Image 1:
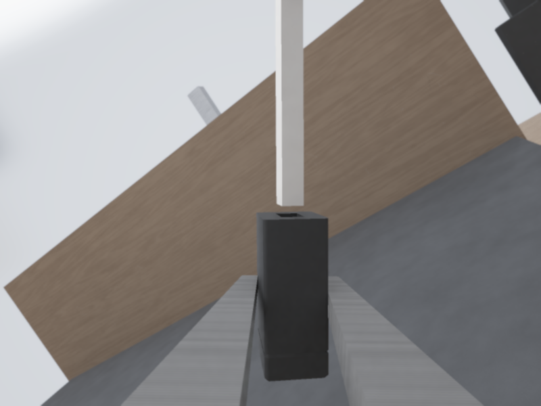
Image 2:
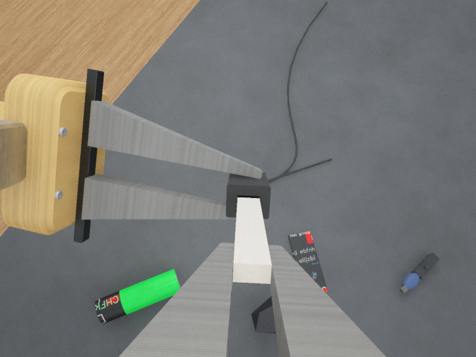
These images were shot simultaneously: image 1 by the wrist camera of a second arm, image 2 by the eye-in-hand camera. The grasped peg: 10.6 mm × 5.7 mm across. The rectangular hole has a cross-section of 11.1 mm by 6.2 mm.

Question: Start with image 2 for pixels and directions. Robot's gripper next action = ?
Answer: It's lined up and straight, so guide it straight in.

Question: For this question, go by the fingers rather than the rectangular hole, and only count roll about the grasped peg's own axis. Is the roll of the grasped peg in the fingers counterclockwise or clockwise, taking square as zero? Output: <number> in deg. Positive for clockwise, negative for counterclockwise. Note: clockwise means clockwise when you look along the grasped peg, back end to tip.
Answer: 0.0

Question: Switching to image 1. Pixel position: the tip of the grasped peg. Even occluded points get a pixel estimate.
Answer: x=289, y=204

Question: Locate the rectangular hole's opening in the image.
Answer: x=289, y=215

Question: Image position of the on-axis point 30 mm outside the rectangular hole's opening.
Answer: x=288, y=104

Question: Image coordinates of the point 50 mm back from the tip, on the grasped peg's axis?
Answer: x=288, y=17

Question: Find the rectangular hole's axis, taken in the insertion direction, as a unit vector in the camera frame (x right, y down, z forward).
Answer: [0.01, 1.00, 0.06]

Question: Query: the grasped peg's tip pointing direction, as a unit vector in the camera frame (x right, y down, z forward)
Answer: [0.01, 1.00, 0.06]

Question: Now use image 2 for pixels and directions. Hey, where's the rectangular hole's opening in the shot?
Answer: x=248, y=201

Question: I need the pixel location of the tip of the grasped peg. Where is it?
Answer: x=248, y=203

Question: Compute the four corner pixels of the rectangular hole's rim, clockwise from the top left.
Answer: x=237, y=195, x=259, y=196, x=258, y=208, x=236, y=207

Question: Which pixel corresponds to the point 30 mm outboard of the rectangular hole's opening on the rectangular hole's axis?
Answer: x=248, y=220

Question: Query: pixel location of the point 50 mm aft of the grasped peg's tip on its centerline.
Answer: x=250, y=241

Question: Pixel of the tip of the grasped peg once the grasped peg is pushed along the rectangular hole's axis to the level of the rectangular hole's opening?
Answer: x=248, y=202

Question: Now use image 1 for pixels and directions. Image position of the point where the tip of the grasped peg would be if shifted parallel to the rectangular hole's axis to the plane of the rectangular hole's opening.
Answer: x=289, y=215

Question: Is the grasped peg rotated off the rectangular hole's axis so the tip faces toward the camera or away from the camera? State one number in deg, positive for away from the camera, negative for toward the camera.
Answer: -0.1
